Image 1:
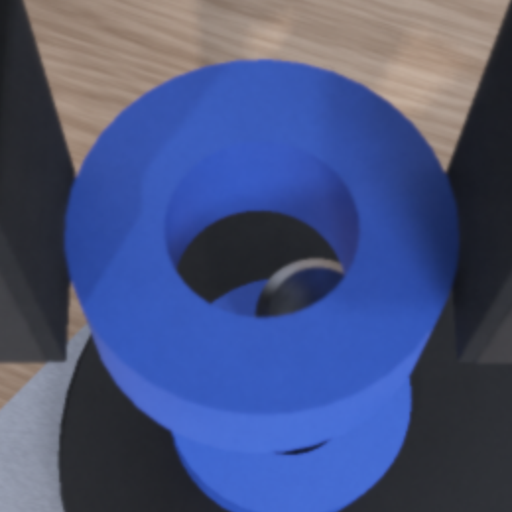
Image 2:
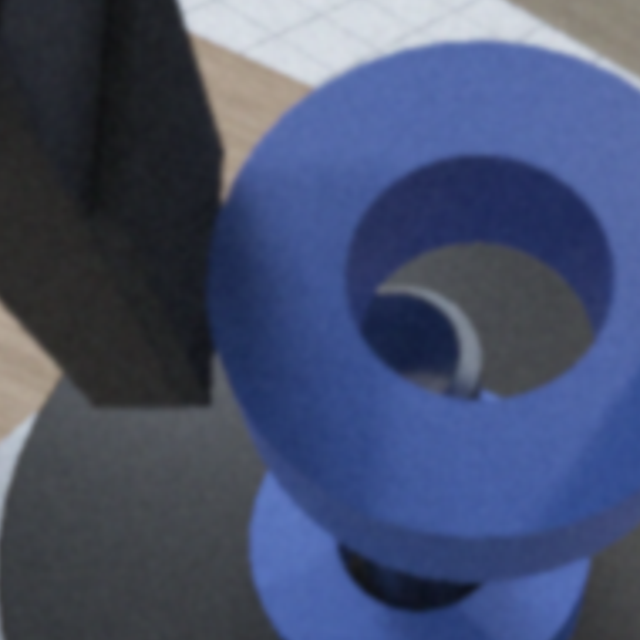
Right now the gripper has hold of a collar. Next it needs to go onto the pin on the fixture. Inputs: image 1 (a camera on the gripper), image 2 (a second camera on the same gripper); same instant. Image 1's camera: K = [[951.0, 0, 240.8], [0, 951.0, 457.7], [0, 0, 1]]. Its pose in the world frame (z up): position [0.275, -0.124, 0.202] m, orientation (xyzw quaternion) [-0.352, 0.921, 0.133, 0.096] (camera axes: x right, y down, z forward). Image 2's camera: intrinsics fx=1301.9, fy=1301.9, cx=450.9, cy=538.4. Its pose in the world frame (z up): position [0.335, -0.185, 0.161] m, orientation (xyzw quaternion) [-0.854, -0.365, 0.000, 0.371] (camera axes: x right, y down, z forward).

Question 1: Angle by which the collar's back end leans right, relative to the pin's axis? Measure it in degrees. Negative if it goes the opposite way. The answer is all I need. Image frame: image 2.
+1.4
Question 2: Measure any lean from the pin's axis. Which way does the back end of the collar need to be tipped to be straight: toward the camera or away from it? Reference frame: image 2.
The back end needs to be tipped away from the camera.
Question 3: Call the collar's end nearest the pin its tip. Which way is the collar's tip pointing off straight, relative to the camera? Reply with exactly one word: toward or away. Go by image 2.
away
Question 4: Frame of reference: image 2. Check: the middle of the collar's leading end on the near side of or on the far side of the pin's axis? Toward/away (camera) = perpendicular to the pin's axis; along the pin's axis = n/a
Near side
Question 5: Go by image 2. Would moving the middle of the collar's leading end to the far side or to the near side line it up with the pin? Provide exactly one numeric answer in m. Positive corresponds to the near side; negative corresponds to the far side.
-0.0028
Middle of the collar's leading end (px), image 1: (259, 287)
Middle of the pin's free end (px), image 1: (319, 314)
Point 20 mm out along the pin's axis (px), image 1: (341, 254)
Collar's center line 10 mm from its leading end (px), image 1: (261, 247)
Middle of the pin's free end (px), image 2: (392, 350)
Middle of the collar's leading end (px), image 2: (476, 350)
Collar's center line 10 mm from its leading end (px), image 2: (478, 299)
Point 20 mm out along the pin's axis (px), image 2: (372, 218)
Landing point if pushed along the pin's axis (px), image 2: (476, 371)
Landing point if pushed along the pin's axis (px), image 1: (257, 297)
